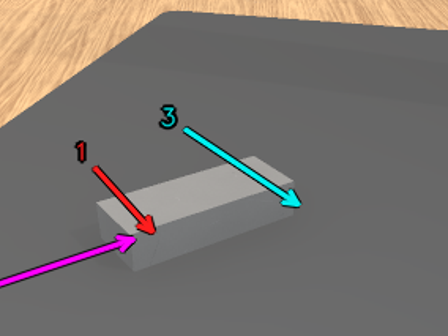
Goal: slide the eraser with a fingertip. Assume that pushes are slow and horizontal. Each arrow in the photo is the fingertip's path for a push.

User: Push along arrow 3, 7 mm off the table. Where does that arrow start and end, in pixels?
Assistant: From (185, 129) to (297, 204)

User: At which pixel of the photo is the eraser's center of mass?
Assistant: (199, 209)

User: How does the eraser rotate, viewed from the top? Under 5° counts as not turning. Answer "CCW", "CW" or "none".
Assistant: CW
